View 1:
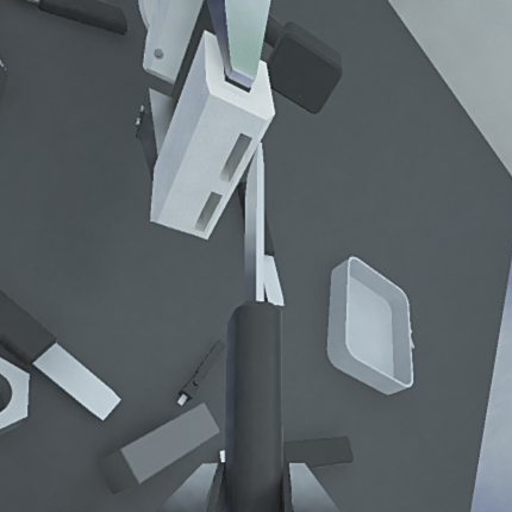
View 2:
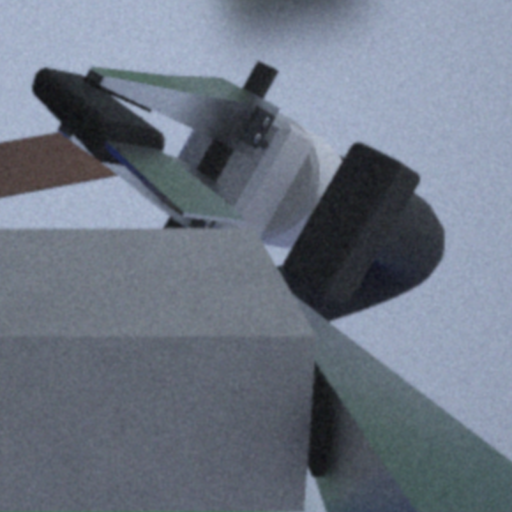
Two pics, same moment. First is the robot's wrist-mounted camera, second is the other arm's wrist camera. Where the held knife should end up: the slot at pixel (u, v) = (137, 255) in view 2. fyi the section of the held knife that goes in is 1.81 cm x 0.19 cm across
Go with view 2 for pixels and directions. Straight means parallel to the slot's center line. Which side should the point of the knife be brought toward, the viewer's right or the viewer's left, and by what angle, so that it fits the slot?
The viewer's left, 18°

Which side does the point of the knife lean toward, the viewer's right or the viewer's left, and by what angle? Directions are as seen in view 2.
The viewer's right, 18°

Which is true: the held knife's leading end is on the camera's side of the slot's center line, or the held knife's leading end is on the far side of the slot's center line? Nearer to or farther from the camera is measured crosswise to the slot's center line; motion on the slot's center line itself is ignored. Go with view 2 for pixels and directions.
far side

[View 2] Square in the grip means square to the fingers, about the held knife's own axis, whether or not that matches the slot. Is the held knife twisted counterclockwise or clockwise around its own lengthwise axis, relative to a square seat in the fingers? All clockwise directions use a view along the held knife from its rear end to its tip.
clockwise

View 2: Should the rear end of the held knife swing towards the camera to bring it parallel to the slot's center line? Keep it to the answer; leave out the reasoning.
no

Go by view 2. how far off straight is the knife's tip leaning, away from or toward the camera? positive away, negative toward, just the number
+11°

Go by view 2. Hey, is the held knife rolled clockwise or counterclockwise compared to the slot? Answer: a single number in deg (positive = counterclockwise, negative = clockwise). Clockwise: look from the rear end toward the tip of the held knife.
16

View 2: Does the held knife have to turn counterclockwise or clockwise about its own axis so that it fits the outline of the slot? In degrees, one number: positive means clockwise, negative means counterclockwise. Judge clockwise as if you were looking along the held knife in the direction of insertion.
16
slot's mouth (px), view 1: (234, 159)
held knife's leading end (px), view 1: (254, 160)
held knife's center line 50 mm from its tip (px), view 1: (253, 314)
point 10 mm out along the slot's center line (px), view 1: (235, 175)
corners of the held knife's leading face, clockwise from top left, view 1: (258, 142), (261, 142), (250, 176), (247, 175)
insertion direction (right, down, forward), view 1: [-0.10, -0.83, 0.56]
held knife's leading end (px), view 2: (214, 218)
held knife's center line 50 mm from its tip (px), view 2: (131, 147)
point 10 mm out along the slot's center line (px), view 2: (135, 235)
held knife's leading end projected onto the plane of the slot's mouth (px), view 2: (237, 272)
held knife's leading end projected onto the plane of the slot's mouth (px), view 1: (248, 111)
